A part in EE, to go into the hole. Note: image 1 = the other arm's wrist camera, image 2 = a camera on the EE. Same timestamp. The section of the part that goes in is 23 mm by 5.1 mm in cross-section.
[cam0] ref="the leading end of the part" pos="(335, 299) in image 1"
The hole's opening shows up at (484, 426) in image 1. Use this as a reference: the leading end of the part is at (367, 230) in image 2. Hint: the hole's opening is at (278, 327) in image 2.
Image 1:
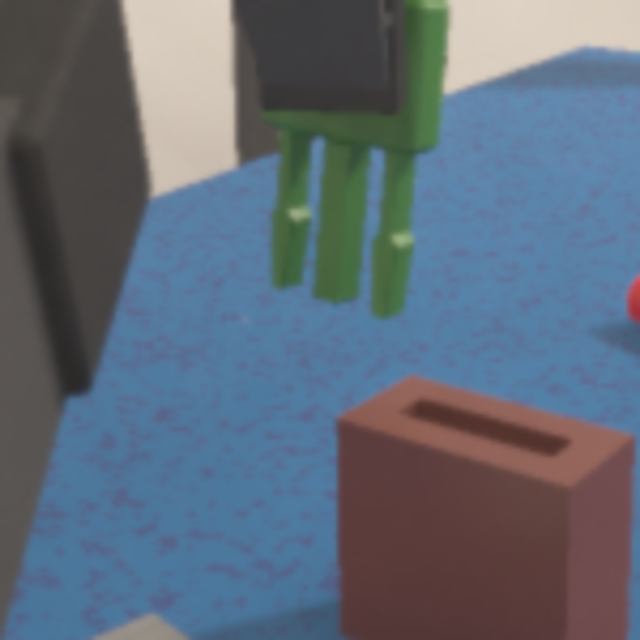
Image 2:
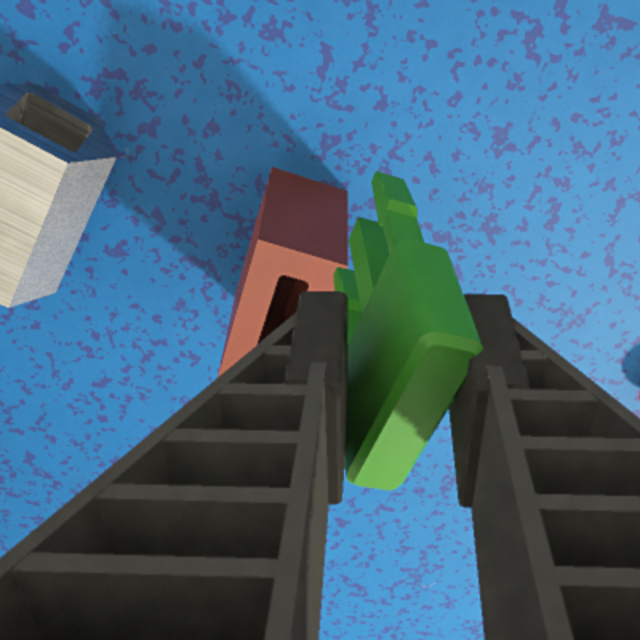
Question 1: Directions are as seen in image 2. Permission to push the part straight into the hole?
No. Swing the part's tail end 6° left and 3° toward the camera, pivoting on its tip. Shift the part 15.0 mm left and 27.0 mm away from the camera. Then push it straight in.
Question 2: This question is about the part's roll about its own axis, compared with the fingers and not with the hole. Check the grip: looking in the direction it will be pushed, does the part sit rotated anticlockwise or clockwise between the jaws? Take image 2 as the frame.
It sits rotated clockwise between the jaws.
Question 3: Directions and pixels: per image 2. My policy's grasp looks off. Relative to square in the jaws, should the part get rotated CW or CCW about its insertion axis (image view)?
CCW
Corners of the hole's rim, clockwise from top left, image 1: (395, 413), (421, 397), (576, 440), (552, 458)
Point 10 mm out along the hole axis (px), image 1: (484, 354)
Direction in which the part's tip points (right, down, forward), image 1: [-0.09, 0.98, 0.18]
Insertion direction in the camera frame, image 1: [-0.01, 0.97, 0.25]
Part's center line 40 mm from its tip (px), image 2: (405, 399)
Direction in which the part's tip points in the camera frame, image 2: [-0.11, -0.68, 0.72]
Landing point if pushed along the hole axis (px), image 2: (366, 206)
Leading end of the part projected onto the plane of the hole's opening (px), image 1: (336, 357)
